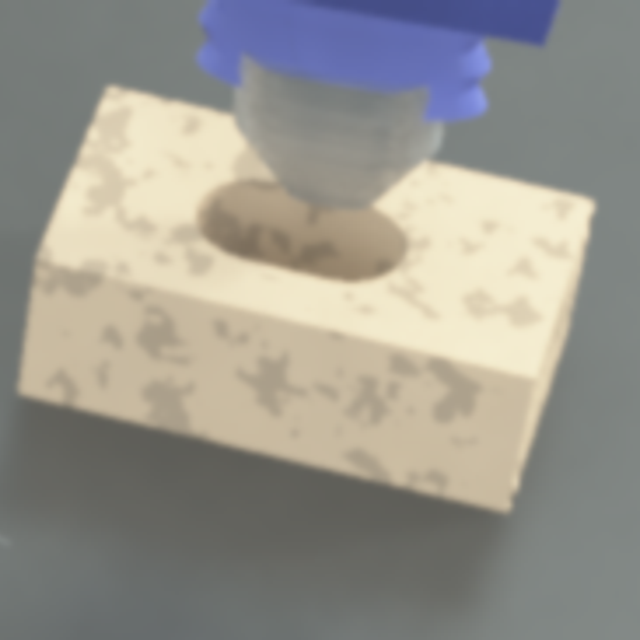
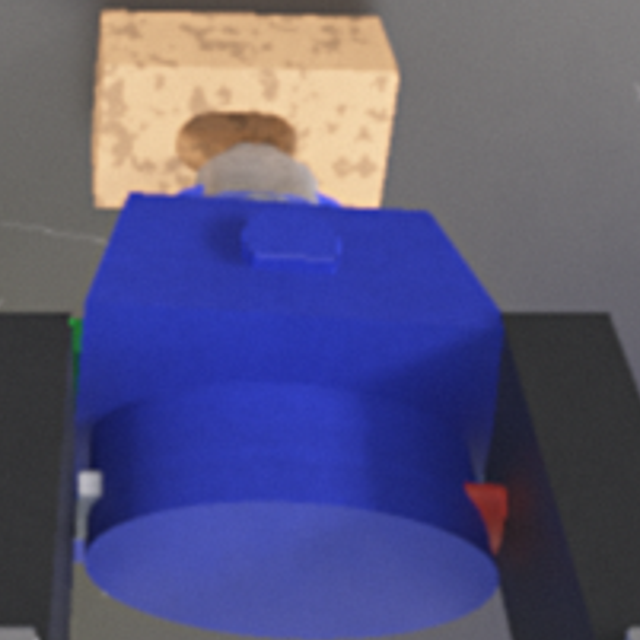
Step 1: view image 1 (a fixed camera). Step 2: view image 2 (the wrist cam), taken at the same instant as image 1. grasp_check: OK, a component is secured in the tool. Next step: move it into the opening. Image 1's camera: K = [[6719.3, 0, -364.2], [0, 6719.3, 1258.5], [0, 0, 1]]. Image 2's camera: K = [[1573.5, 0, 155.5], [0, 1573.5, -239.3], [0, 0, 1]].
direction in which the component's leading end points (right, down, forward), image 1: [0.01, 0.68, 0.73]

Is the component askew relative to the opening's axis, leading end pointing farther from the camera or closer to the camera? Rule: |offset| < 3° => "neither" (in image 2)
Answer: neither
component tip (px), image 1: [331, 189]
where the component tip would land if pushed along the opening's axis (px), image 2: [249, 139]
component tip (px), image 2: [253, 158]
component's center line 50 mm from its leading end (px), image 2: [284, 491]
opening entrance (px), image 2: [236, 143]

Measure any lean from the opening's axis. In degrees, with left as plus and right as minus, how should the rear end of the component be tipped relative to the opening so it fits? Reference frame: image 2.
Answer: -4°
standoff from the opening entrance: 3.7 mm

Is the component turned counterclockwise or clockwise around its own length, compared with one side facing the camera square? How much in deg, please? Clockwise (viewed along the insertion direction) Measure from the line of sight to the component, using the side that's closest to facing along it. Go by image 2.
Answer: clockwise, 10°
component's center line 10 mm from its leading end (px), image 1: [341, 73]
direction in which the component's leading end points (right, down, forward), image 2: [0.00, -0.37, 0.93]
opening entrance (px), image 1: [301, 230]

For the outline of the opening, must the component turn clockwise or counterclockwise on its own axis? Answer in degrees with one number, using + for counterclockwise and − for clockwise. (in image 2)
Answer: 1

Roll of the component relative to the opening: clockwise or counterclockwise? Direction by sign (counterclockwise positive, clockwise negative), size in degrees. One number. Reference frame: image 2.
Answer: -1
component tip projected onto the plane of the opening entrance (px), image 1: [324, 230]
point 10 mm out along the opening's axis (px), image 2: [246, 194]

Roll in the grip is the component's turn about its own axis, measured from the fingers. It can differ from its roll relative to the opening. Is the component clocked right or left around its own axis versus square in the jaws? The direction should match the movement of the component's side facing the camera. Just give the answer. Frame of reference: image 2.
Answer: right

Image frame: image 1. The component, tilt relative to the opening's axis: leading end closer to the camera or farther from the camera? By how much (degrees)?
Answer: 0°
